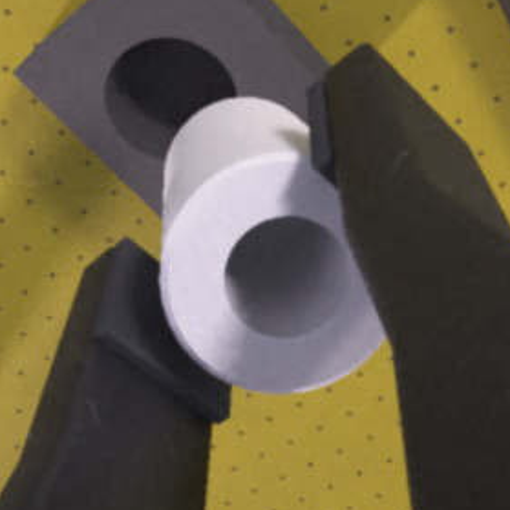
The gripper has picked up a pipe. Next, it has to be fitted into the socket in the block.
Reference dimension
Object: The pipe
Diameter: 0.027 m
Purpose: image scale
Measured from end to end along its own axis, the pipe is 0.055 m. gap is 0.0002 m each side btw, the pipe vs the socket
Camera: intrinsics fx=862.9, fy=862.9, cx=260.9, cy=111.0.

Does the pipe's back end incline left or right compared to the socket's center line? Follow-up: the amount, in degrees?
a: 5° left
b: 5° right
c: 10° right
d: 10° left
b

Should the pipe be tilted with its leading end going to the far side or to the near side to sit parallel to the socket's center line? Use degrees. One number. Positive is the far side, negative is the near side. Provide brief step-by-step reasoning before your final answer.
Leading end at (244, 176)
50 mm back along its center line: (280, 262)
If it were straight, that would be at (199, 379)
The difference has a component of 118.9 px to the near side
At about 7.0 px/mm, that's 118.9 / 7.0 = 17.0 mm
Its back end leans asin(17.0 / 50) = 20° that way, so its leading end points to the far side
=> -20
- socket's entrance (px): (170, 101)
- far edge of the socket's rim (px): (153, 157)
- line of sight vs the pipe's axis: 12°
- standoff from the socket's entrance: 29.4 mm
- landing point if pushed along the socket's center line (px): (259, 106)
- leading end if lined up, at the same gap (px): (139, 170)
